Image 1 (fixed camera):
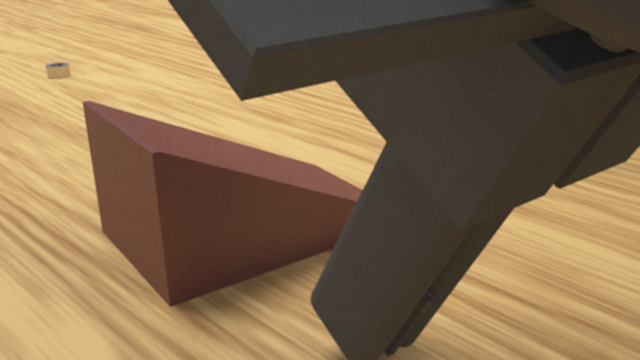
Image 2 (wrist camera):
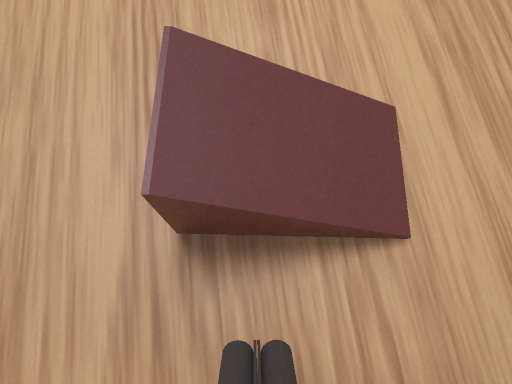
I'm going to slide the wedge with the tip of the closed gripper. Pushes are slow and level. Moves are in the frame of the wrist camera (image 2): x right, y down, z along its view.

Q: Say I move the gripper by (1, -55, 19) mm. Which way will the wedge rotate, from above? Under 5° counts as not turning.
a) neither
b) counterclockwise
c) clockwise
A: a

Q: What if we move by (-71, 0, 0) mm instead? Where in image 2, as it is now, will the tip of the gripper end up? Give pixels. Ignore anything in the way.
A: (24, 373)

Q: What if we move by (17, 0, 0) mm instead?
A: (313, 373)
